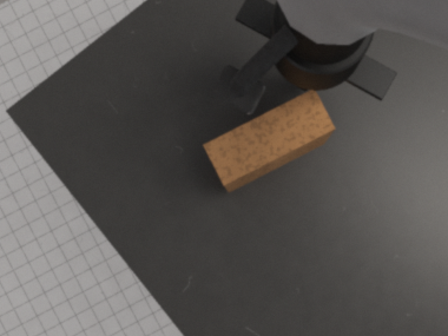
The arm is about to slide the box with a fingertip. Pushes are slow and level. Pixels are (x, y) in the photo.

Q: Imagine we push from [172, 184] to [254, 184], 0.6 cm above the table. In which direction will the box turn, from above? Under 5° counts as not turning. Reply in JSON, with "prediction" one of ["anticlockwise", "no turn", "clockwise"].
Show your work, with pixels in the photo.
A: In the photo, it goes mostly right.
The center of mass is at [268, 144]. Projected to the push's height, it's at [267, 150].
The push's line passes below the center of mass.
Pushing right, below the center of mass, turns it counterclockwise.
Answer: {"prediction": "anticlockwise"}
